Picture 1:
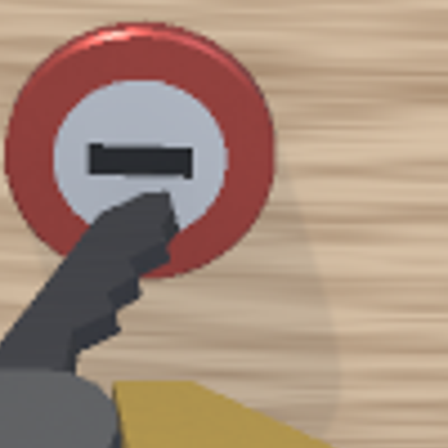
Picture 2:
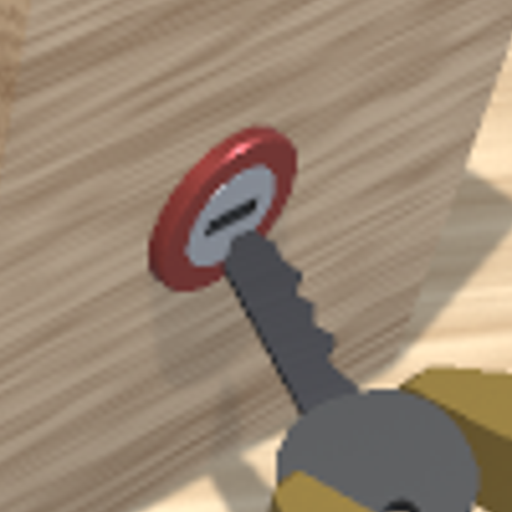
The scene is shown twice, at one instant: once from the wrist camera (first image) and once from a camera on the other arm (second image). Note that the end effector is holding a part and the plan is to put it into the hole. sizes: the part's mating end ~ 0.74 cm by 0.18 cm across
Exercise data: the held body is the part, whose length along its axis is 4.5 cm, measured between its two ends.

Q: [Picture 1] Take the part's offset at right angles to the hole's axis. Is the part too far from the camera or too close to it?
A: Too far from the camera, by 2.9 mm.
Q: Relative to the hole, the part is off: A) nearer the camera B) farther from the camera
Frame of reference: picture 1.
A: B
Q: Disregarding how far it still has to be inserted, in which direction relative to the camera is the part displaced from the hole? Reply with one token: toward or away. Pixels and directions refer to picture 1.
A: away
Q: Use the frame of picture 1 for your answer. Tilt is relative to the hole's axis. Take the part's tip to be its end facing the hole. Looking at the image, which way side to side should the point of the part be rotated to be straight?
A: Left
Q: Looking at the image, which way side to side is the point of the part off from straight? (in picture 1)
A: Right
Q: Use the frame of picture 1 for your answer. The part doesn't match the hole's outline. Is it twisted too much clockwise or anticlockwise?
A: anticlockwise
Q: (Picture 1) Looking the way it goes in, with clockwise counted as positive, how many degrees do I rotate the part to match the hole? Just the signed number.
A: +17
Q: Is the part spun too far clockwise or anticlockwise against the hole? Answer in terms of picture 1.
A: anticlockwise
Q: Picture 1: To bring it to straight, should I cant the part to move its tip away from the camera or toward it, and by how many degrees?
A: Tip away from the camera, 9°
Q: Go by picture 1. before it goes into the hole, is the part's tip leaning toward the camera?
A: yes
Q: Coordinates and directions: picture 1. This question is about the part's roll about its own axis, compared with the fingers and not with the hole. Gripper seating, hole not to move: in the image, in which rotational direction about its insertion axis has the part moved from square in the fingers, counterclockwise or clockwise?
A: Counterclockwise
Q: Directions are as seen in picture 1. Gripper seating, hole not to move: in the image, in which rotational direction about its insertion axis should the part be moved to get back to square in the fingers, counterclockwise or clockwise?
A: Clockwise
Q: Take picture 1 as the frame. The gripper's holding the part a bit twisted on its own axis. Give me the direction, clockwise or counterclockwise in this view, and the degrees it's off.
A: Counterclockwise, 20°
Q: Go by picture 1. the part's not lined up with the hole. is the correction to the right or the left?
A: to the left
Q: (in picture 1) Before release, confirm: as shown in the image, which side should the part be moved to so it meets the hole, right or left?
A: Left
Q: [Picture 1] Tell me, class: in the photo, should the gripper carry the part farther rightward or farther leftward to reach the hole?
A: It should carry it farther leftward.
